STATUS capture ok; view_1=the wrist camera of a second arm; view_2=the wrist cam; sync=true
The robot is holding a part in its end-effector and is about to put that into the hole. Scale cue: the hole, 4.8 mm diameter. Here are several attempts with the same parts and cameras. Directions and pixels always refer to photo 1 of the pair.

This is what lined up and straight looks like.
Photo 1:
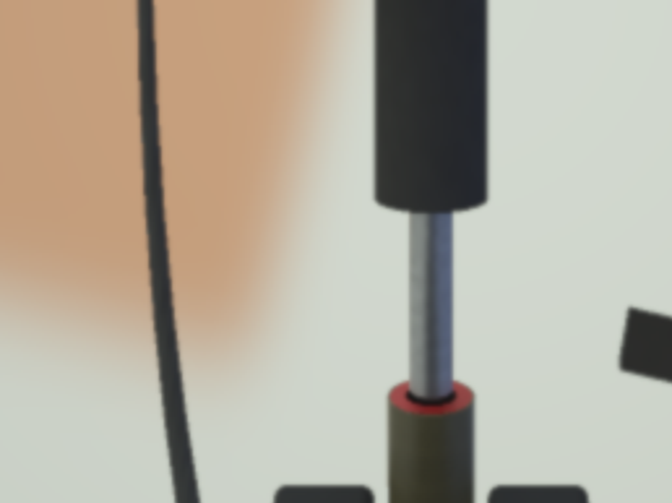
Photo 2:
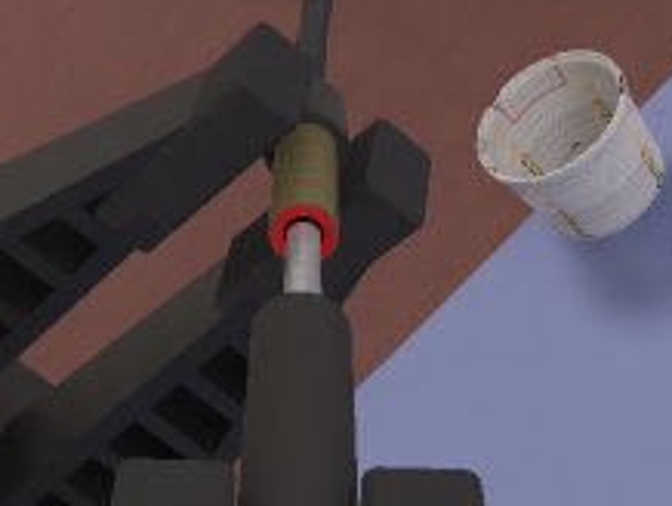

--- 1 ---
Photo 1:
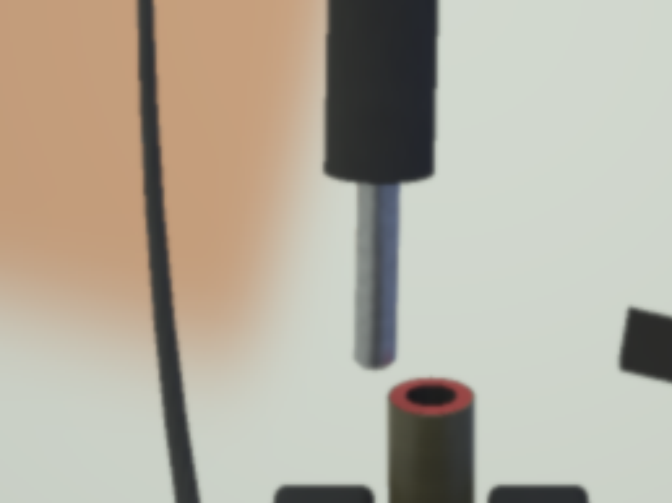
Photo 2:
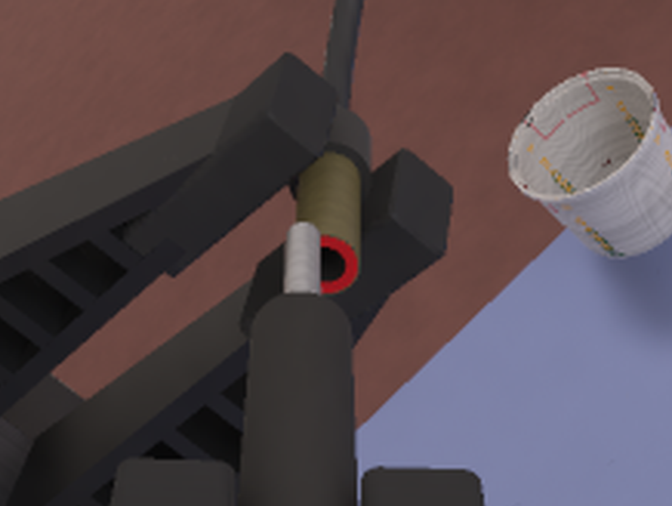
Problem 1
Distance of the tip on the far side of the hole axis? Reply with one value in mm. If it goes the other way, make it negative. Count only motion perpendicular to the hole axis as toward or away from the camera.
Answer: +2

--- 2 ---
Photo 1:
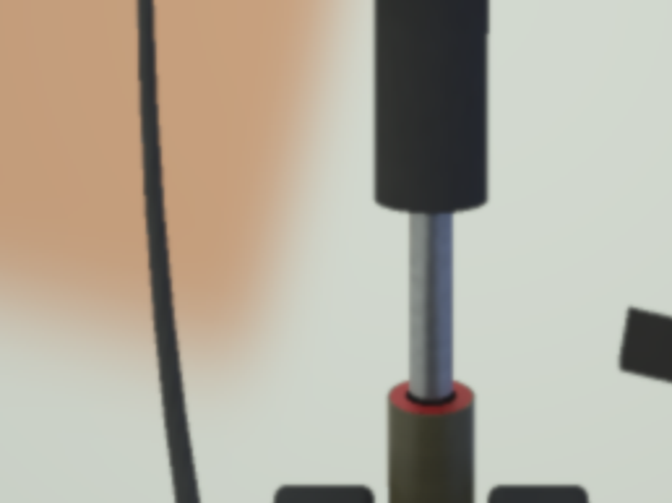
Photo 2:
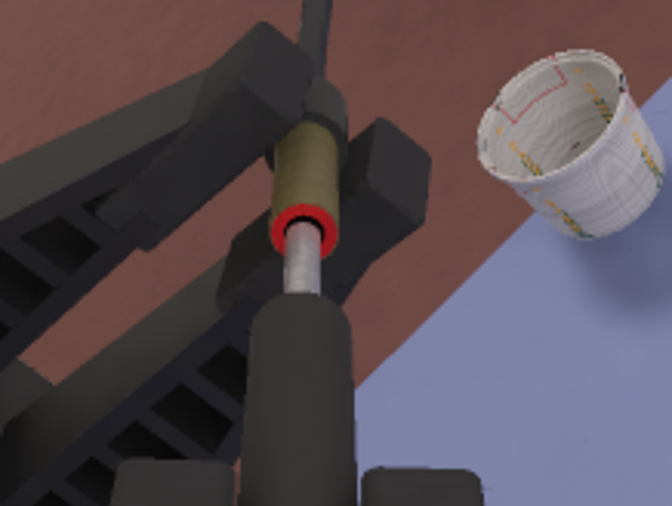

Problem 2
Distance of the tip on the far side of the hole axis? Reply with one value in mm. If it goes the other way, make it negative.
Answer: 0

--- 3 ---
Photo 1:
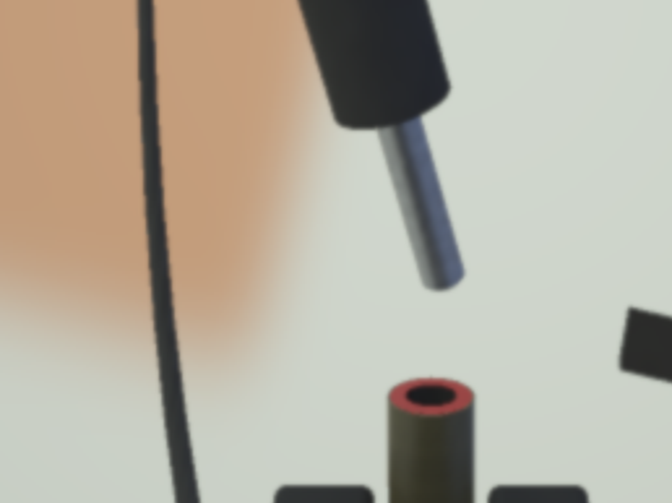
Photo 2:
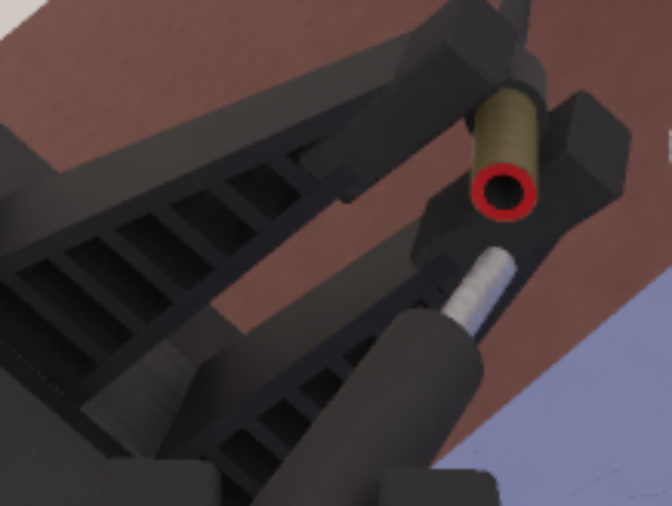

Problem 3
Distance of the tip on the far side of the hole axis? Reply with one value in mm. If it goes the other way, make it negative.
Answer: -2

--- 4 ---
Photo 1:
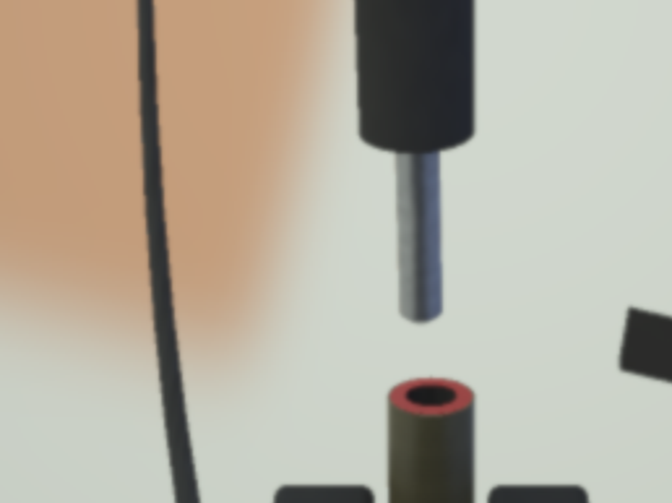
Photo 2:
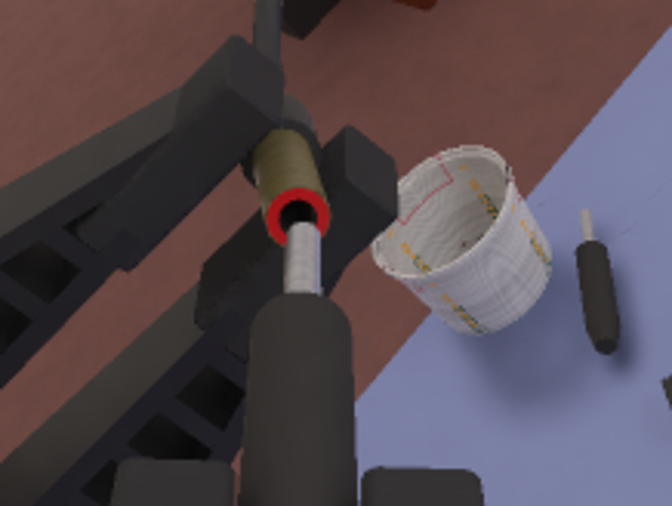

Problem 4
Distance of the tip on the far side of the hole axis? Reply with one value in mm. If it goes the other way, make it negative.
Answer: +1

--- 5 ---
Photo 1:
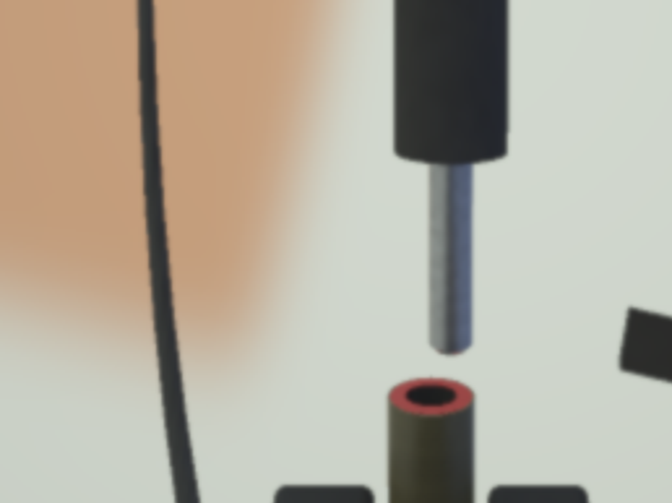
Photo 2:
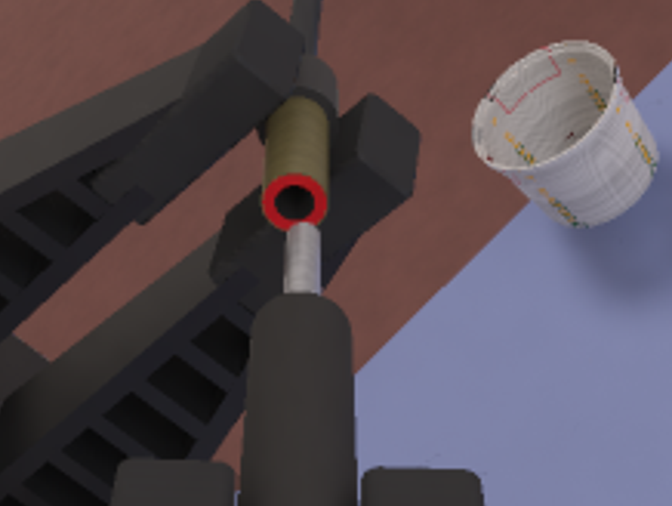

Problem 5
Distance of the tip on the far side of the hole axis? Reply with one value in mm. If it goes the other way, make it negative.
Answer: 0
